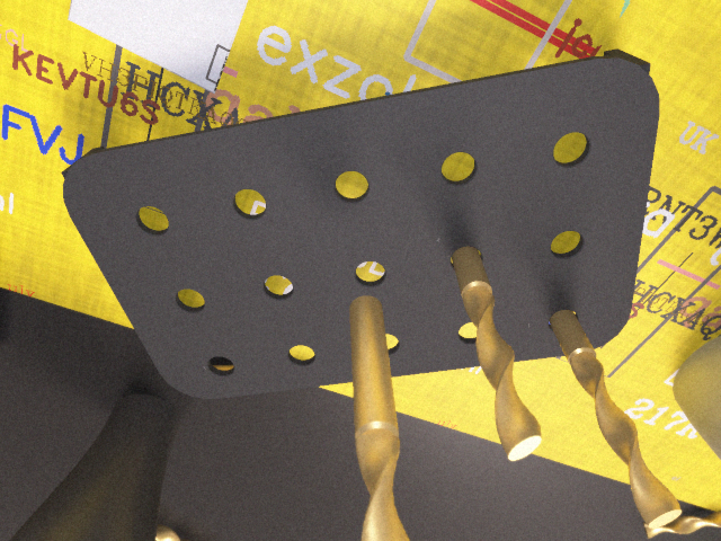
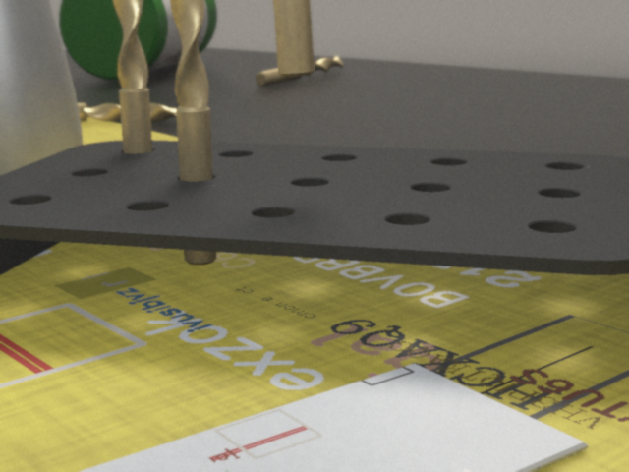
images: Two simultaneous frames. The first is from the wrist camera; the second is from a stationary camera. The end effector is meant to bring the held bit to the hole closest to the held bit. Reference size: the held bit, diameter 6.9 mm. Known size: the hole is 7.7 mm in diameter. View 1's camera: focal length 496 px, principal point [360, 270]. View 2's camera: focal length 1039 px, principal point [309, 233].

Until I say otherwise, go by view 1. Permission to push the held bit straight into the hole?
Not yet. Swing the held bit's tail end 3° to the left, pivoting on its leading end. Shift the held bit 1.1 mm to the right and 7.0 mm further from the camera. Then guide it straight in.
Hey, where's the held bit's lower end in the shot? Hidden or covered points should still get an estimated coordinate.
[365, 306]
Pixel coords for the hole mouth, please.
[370, 274]
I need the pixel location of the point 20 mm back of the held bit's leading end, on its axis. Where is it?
[371, 376]
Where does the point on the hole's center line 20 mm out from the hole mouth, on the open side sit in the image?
[370, 324]
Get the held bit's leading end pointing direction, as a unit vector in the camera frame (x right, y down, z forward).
[-0.05, -0.57, 0.82]
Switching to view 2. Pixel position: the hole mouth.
[309, 181]
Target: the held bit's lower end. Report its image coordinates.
[296, 75]
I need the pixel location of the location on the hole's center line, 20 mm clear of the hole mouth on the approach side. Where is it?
[307, 82]
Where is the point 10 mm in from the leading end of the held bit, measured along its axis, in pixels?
[293, 21]
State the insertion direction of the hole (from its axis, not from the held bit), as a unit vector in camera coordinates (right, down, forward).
[0.02, 0.96, 0.27]
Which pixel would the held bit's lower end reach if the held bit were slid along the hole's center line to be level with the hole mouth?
[299, 189]
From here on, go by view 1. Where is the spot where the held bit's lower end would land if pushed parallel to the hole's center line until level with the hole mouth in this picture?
[366, 251]
